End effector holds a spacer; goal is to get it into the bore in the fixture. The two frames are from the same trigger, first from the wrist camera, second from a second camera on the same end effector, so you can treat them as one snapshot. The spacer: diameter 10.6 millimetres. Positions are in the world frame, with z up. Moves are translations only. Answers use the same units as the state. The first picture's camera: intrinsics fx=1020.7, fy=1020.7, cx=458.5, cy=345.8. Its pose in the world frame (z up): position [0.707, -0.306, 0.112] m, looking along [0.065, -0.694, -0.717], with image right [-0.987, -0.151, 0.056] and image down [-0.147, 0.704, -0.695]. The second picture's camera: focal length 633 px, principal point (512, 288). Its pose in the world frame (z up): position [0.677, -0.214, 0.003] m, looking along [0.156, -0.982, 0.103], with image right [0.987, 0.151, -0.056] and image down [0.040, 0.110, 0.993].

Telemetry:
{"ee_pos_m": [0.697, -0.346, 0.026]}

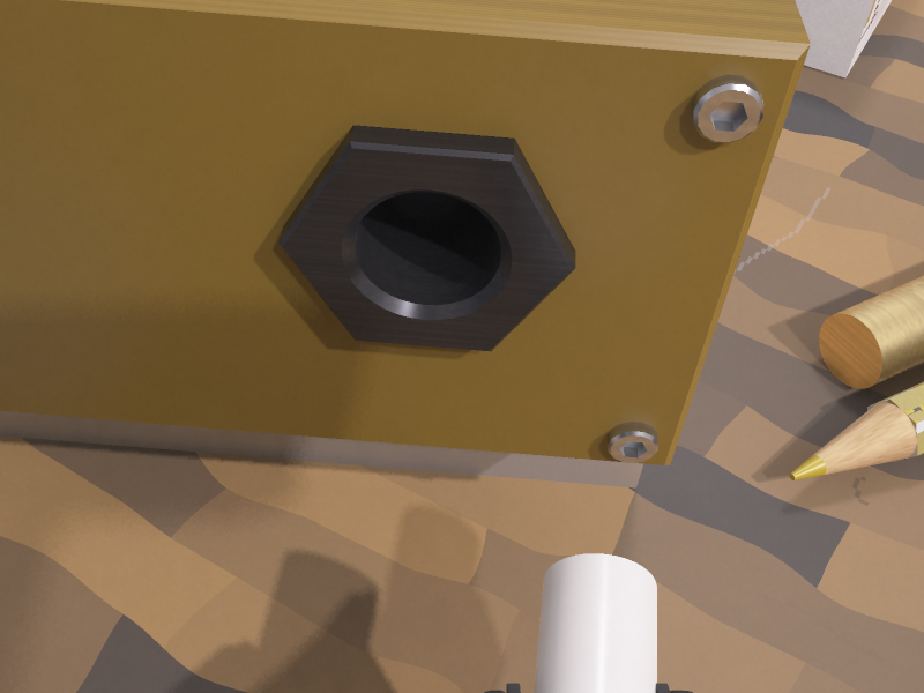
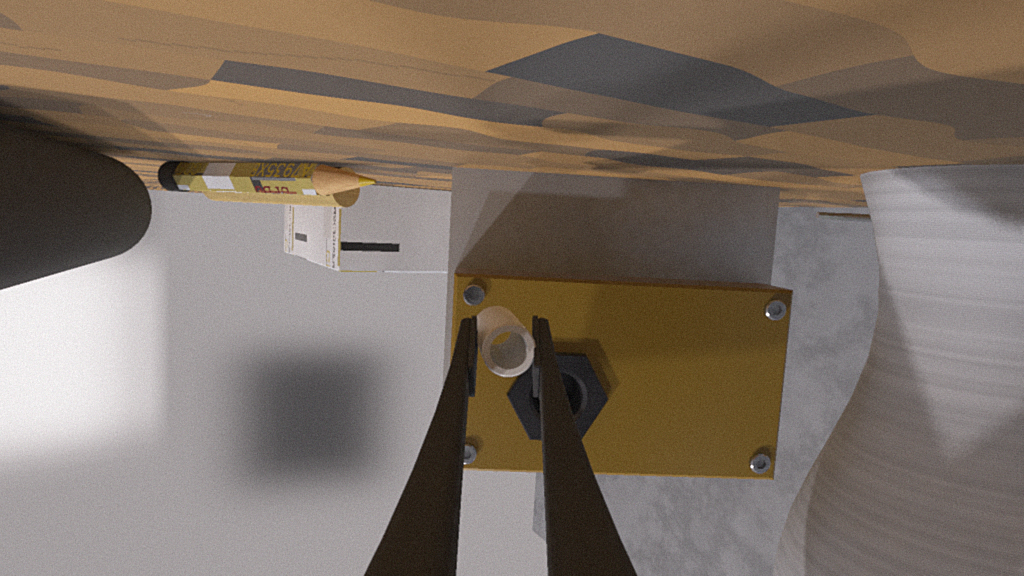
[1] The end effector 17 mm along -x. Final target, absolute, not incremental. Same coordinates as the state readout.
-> [0.680, -0.346, 0.026]

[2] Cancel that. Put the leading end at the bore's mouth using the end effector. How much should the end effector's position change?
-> [0.020, -0.018, 0.022]
